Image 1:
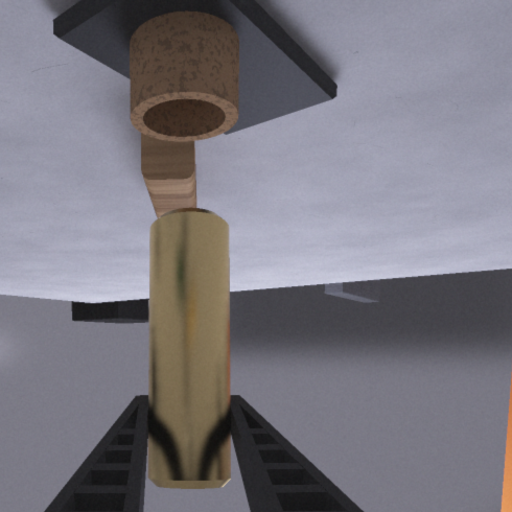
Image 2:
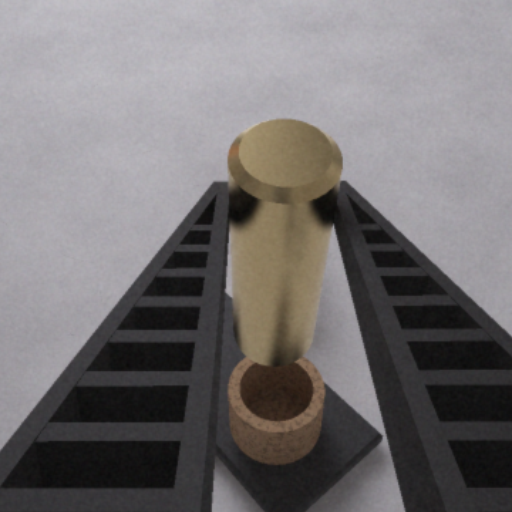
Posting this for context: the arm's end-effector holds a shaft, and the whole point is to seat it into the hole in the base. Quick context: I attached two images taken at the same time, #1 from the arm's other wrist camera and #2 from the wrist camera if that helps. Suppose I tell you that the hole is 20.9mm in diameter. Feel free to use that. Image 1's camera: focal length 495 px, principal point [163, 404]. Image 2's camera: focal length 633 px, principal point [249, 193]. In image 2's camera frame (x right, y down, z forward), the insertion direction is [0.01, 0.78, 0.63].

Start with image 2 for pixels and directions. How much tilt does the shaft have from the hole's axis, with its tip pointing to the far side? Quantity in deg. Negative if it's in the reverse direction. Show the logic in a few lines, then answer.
If it were straight, the shaft would be seen about 39° from end-on
It's seen about 27° from end-on
Its tail end leans 39 - 27 = 12° to the near side, so its tip points to the far side
So: 12
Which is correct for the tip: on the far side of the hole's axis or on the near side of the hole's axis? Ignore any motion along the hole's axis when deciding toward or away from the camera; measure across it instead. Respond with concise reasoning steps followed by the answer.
Image 2: tip at [273, 332], hole at [276, 387]
Image 1: tip at [189, 222], hole at [184, 119]
Let g be the gap along the axis, d the offset away from image 2's camera, and s the offset to the right in image 2
s ≈ -1.3 mm
In image 2 it looks 13.6 mm out along the axis: 0.56 g + 0.83 d = 13.6
In image 1 it looks 23.2 mm out along the axis: 0.92 g + 0.39 d - 0.04 s = 23.2
Solving: g = 25.5 mm, d = -0.8 mm
So: near side
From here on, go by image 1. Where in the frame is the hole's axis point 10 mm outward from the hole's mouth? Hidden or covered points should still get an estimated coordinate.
[184, 160]
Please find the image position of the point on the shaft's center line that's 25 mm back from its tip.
[189, 318]
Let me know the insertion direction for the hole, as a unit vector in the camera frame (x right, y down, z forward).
[0.00, -0.99, -0.12]
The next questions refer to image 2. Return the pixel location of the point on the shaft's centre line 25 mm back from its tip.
[276, 280]
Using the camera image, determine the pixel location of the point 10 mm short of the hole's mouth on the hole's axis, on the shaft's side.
[277, 366]
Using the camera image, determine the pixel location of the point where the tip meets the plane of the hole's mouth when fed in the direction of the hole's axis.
[271, 390]
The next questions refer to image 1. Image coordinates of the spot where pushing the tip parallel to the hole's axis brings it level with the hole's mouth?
[189, 117]
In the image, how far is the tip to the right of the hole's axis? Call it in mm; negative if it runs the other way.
1.4
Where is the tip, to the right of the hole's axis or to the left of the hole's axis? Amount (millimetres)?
1.4 mm right
